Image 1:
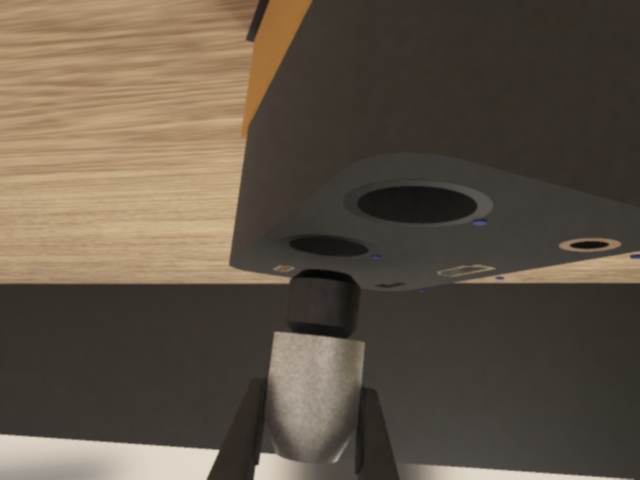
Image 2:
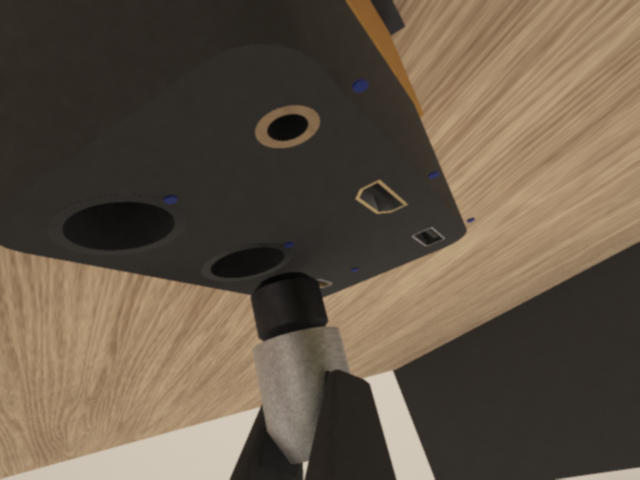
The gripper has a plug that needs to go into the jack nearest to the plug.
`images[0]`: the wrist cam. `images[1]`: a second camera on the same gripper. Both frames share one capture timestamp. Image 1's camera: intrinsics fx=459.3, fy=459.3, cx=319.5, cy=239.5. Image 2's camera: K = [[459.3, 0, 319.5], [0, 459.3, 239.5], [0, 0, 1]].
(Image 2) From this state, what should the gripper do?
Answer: Move the plug 7 mm left and 5 mm to the near side. Then push it straight in.
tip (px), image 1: (326, 274)
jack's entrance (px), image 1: (328, 247)
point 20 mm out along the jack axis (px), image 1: (319, 345)
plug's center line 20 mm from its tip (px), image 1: (316, 365)
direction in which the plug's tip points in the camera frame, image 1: [0.11, -0.97, 0.23]
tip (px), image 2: (282, 281)
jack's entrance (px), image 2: (248, 263)
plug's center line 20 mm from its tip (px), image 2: (302, 367)
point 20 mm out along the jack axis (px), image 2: (266, 351)
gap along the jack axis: 4 mm
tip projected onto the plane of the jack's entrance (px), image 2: (278, 264)
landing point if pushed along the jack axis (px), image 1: (328, 255)
